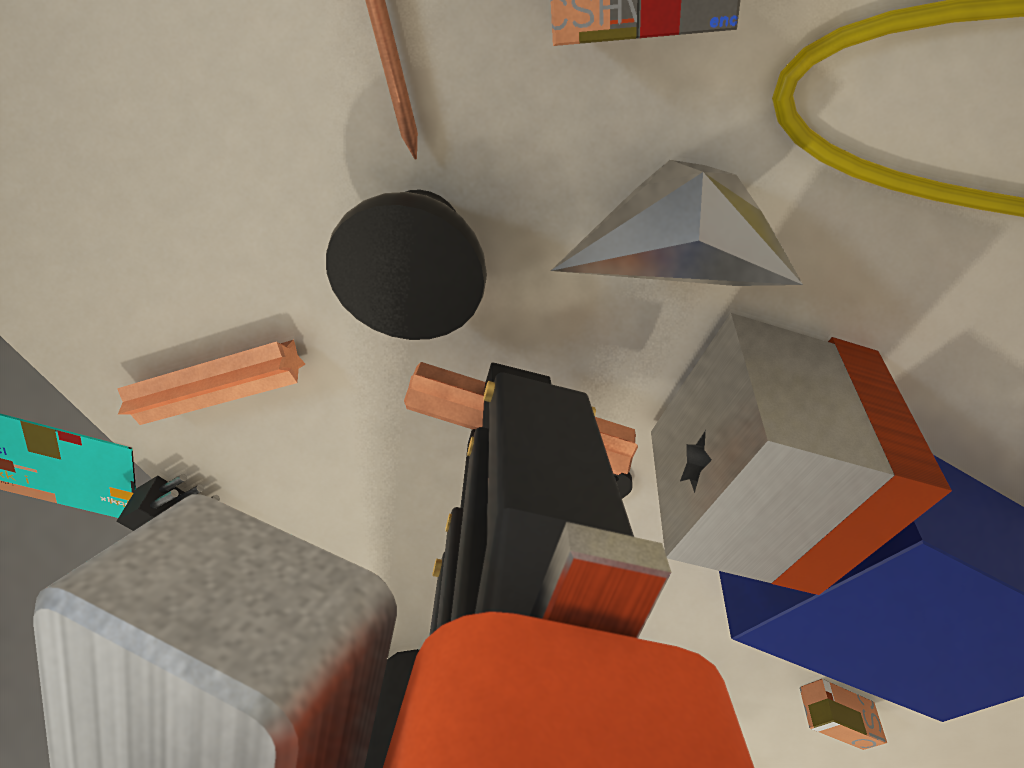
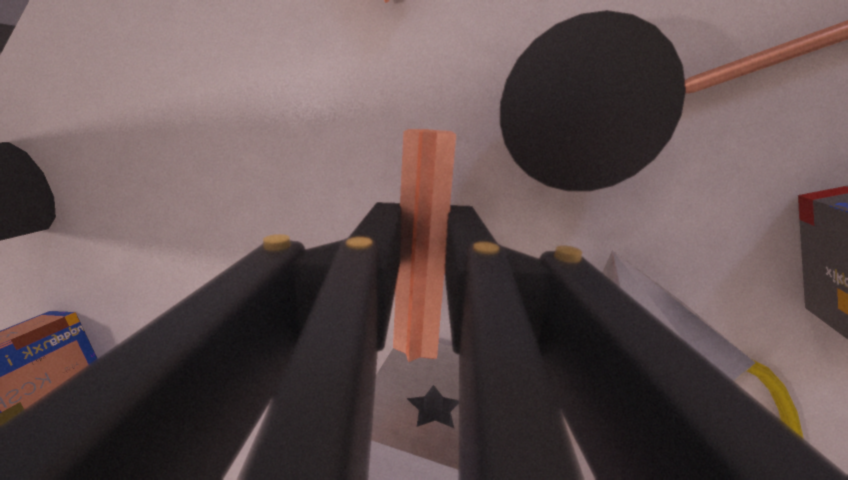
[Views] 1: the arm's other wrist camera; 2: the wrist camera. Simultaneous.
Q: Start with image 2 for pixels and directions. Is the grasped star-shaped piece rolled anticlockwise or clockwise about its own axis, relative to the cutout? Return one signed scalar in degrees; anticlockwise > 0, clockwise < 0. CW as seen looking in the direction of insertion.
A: +17
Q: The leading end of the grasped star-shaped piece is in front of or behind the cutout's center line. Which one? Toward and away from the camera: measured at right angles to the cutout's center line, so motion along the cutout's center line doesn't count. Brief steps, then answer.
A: Image 2: tip at (416, 351), cutout at (434, 406)
Image 1: tip at (630, 454), cutout at (695, 461)
Let g be the gap along the axis, d the offset away from image 2's camera, and s the offset to the right in image 2
s ≈ -7.2 mm
In image 2 it looks 15.5 mm out along the axis: 0.7 g + 0.71 d + 0.03 s = 15.5
In image 1 it looks 18.4 mm out along the axis: 0.9 g + 0.36 d - 0.22 s = 18.4
Solving: g = 16.2 mm, d = 6.1 mm
Answer: behind
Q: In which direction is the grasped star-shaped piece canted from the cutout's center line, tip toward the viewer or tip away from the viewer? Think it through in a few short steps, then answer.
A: If it were straight, the grasped star-shaped piece would be seen about 52° from end-on
It's seen about 58° from end-on
Its back end leans 58 - 52 = 6° away from the viewer, so its tip points toward the viewer
Answer: toward
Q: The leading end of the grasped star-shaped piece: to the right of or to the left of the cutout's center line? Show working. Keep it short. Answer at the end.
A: Tip at (416, 351), cutout at (434, 406)
Gap along the axis ≈ 16.0 mm
Pushed straight in, it lands at (414, 390)
Its miss has a component of 21.9 px to the left
Scale that way ≈ 3.03 px/mm
Offset = 21.9 / 3.03 = 7.2 mm
Answer: left
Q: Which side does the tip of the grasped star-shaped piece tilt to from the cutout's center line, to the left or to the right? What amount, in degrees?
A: 0°
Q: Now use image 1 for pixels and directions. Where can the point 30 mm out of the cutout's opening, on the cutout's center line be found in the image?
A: (597, 436)
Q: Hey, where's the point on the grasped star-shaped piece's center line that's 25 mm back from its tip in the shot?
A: (551, 429)
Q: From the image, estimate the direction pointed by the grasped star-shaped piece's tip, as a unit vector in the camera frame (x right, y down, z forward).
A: [0.95, 0.30, 0.05]
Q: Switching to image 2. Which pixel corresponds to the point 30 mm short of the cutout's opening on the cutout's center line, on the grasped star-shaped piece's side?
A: (442, 328)
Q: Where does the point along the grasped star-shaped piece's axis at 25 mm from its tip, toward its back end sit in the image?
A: (421, 278)
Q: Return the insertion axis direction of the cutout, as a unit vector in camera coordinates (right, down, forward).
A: [-0.07, 0.93, 0.36]
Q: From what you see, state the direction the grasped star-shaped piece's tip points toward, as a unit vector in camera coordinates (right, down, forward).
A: [-0.07, 0.96, 0.26]
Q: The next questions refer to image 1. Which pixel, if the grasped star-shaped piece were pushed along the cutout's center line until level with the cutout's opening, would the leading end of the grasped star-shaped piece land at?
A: (680, 467)
